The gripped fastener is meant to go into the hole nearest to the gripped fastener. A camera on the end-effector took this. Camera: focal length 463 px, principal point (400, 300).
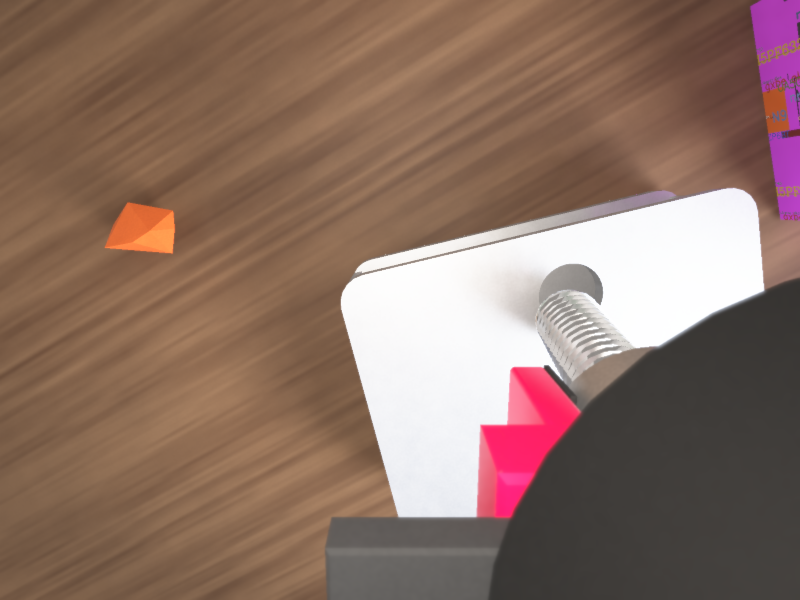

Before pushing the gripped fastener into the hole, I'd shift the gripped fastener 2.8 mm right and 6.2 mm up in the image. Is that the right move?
No. Tilt the gripped fastener's rear end 2° right and 10° up in the image, pivoting on its leading end. Then make that move, and guide it straight in.
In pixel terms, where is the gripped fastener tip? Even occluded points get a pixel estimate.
(565, 317)
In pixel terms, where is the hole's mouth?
(571, 295)
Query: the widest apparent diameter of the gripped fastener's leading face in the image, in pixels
60 px
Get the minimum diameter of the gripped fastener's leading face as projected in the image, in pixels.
50 px
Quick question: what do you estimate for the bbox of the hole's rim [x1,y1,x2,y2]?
[538, 263, 603, 326]
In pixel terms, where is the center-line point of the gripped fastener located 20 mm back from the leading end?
(586, 347)
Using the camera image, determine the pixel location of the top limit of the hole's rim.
(573, 263)
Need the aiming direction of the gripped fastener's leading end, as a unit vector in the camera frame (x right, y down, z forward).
[0.04, -0.38, 0.92]
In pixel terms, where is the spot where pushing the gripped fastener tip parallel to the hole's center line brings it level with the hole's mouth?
(561, 313)
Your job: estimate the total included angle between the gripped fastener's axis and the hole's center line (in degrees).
10°
